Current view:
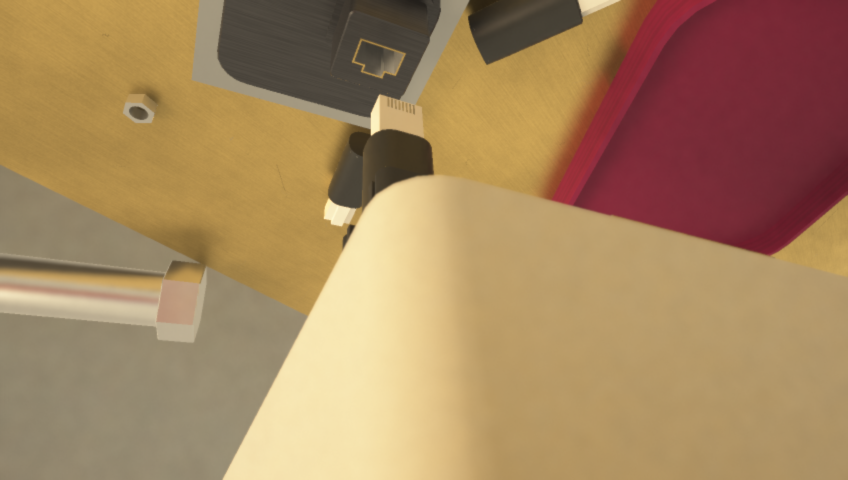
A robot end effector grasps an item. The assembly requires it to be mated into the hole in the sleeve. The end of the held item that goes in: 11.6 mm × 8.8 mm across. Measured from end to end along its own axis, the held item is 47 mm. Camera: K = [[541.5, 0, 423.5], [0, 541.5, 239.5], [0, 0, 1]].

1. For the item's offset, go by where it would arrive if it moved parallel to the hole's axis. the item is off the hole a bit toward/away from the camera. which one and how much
away, 2 mm

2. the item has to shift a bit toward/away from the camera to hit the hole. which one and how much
toward, 2 mm
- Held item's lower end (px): (396, 109)
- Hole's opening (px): (378, 57)
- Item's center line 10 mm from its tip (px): (397, 136)
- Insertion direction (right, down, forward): [-0.05, -0.81, 0.58]
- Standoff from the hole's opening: 19 mm
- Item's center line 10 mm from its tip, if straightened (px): (397, 136)
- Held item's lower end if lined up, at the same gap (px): (378, 103)
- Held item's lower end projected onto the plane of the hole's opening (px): (394, 63)
